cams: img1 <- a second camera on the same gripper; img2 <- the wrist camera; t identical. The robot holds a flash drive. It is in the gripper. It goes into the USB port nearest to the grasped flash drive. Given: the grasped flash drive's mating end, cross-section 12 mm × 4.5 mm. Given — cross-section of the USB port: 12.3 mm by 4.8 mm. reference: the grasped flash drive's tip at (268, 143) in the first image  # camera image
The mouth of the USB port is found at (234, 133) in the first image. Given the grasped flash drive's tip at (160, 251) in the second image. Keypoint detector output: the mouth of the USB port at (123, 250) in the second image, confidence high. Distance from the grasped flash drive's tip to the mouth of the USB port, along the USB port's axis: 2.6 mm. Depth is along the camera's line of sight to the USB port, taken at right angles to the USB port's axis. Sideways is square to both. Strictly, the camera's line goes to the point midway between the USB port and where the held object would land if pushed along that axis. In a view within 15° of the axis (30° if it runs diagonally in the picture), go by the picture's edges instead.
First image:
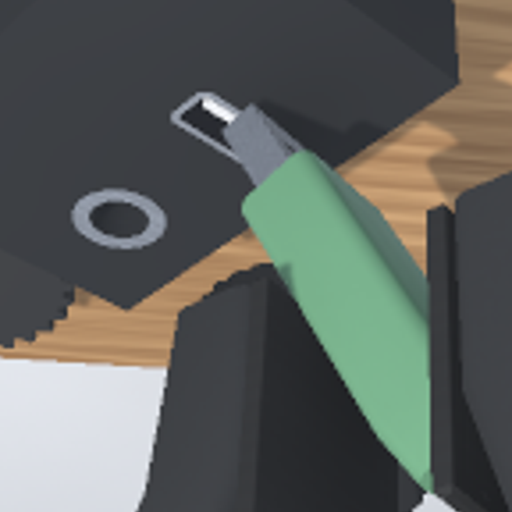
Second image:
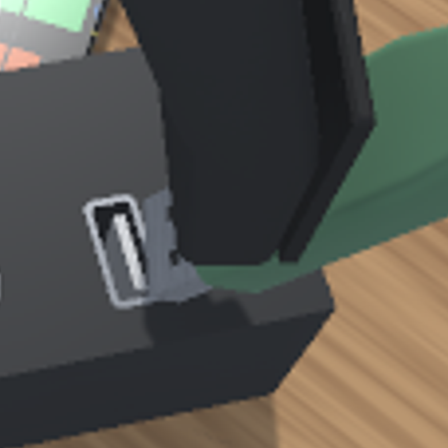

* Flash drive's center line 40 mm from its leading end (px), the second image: (403, 137)
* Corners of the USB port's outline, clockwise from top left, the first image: (176, 117), (205, 95), (290, 149), (262, 169)
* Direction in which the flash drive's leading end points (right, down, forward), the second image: [-0.44, 0.33, 0.84]

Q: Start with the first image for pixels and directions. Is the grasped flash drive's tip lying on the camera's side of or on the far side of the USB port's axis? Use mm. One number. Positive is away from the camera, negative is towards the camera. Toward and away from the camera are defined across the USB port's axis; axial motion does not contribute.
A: -1.5

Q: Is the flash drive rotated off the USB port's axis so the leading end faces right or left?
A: Left

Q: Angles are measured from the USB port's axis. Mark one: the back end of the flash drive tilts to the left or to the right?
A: right

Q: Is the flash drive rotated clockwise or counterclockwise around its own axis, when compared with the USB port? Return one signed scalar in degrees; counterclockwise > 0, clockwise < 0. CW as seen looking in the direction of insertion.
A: -12

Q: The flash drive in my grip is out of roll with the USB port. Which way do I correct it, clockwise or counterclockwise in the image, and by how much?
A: Counterclockwise, by 12°.

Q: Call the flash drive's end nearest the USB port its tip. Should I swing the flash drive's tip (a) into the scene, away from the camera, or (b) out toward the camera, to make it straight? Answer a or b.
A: b
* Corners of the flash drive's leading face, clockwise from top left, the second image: (142, 199), (173, 205), (179, 303), (147, 298)
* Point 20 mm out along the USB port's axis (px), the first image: (227, 279)
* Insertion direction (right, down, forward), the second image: [-0.01, 0.46, 0.89]
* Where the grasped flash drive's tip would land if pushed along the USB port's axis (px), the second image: (156, 259)
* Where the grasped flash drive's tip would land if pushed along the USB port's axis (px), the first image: (269, 126)
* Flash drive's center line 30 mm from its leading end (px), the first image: (385, 321)

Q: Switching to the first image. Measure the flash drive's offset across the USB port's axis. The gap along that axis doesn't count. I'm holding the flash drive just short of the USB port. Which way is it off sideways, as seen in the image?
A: Right.

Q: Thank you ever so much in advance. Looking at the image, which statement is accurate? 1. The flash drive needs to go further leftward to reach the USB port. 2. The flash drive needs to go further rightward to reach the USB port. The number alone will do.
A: 1

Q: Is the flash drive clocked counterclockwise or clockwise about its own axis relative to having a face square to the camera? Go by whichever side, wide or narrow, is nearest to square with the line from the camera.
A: Counterclockwise
